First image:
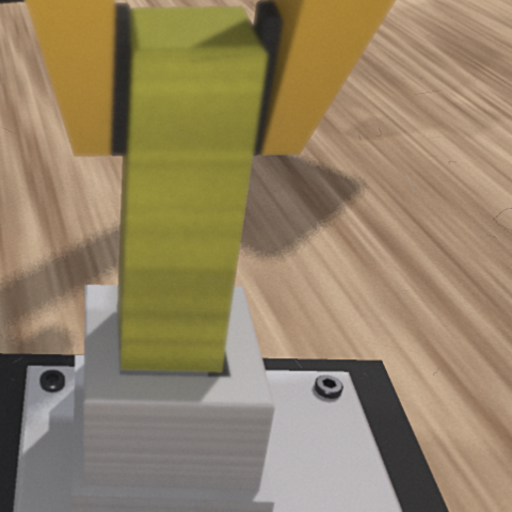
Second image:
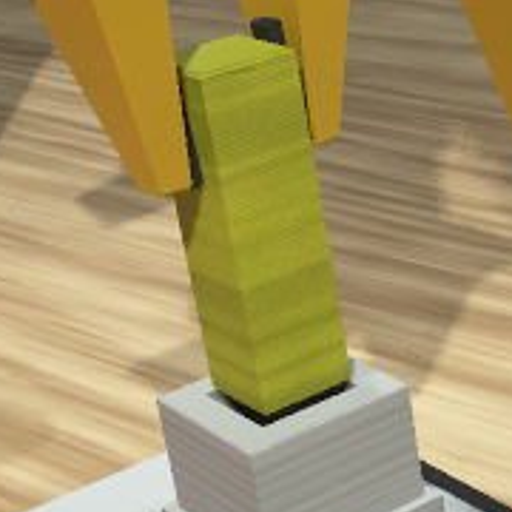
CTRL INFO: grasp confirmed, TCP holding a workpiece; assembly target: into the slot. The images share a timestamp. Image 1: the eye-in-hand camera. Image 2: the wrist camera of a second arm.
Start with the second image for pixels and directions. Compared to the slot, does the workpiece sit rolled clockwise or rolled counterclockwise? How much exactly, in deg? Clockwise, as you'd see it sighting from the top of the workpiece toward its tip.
0°
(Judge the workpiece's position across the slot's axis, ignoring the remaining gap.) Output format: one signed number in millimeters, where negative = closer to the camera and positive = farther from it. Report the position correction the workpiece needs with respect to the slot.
-0.8
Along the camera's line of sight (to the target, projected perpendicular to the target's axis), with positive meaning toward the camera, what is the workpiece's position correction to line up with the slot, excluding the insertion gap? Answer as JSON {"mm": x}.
{"mm": 0.8}
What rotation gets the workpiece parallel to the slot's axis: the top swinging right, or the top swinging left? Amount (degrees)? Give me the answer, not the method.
Right, 1°
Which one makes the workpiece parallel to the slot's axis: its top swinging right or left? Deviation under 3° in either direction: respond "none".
none
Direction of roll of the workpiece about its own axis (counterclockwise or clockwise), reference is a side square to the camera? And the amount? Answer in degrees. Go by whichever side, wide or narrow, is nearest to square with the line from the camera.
Counterclockwise, 28°
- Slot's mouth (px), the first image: (170, 338)
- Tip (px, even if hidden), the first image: (166, 339)
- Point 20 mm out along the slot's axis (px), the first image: (177, 237)
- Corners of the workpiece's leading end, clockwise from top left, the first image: (121, 310), (204, 311), (216, 371), (124, 369)
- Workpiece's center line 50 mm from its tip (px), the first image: (191, 46)
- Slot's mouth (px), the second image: (281, 390)
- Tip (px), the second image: (282, 386)
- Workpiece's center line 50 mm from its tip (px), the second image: (223, 71)
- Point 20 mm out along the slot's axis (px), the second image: (259, 269)
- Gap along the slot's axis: 0.3 mm
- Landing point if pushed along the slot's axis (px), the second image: (282, 387)
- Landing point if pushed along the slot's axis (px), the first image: (166, 340)
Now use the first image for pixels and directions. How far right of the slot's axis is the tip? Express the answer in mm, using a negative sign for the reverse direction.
-0.6
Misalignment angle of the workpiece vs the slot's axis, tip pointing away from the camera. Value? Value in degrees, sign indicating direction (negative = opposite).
0
